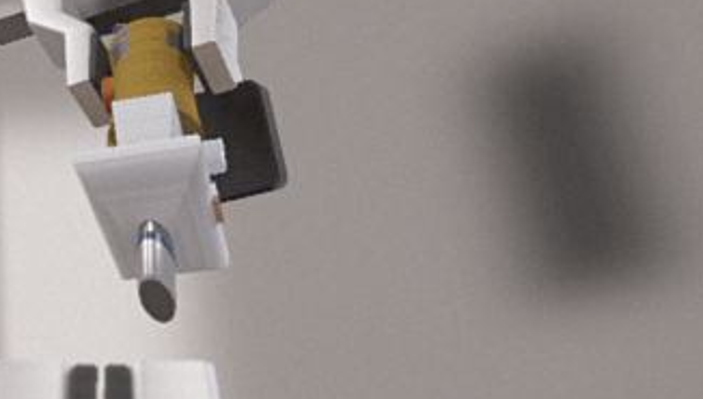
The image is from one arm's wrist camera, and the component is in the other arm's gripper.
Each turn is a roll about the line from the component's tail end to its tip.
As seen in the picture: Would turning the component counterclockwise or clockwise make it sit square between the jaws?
counterclockwise
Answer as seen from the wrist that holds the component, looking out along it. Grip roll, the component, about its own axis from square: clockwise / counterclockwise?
counterclockwise
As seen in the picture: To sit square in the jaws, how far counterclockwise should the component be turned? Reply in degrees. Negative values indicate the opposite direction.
10
